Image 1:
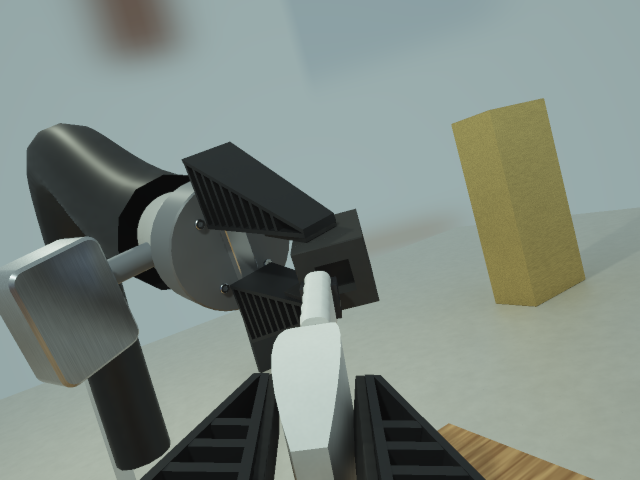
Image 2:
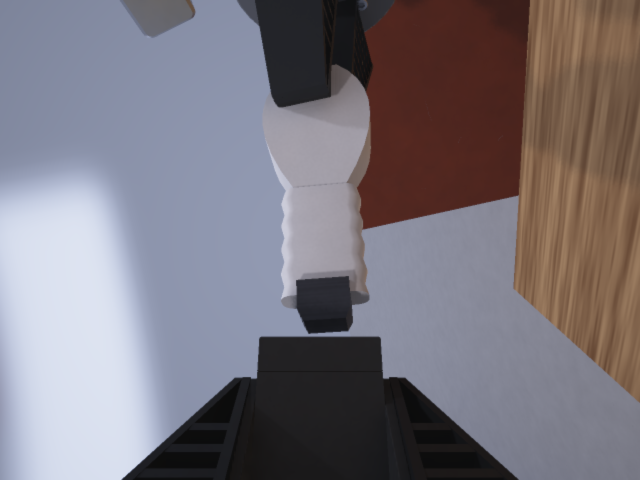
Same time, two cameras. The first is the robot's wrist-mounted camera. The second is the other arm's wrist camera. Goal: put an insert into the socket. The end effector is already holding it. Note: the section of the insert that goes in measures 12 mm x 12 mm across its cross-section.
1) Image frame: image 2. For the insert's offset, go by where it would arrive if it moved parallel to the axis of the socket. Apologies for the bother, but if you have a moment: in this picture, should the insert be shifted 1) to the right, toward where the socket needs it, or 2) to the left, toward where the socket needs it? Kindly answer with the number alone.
2
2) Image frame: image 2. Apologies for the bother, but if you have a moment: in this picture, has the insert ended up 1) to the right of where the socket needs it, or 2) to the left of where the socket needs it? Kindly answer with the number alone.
1
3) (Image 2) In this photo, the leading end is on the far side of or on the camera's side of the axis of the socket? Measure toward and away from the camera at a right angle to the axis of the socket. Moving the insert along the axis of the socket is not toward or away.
camera's side
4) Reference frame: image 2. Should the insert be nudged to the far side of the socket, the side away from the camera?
Yes
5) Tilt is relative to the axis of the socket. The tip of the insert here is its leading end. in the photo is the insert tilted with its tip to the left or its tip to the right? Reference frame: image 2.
right
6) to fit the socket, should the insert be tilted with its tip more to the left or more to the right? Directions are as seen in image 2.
left
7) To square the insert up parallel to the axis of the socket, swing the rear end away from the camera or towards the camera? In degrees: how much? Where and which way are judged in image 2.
0.2° away
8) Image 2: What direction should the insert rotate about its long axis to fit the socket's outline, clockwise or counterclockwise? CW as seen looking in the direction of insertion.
counterclockwise
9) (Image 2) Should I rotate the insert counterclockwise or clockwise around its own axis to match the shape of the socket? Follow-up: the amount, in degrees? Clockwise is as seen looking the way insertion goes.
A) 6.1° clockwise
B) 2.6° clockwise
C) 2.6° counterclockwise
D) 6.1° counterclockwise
D
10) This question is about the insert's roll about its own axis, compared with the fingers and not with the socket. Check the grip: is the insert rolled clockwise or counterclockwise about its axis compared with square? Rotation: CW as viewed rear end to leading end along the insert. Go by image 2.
counterclockwise
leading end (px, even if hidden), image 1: (321, 292)
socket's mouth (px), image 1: (335, 278)
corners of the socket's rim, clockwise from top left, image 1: (314, 267), (348, 258), (357, 289), (323, 298)
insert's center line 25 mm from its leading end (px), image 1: (320, 328)
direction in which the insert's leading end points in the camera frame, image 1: [0.02, -0.32, 0.95]
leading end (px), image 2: (326, 326)
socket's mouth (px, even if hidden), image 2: (320, 352)
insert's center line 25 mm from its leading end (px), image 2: (322, 231)
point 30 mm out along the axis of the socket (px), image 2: (320, 240)
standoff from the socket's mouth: 4.6 mm
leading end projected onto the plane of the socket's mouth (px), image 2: (326, 345)
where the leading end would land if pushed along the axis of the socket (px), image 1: (321, 286)
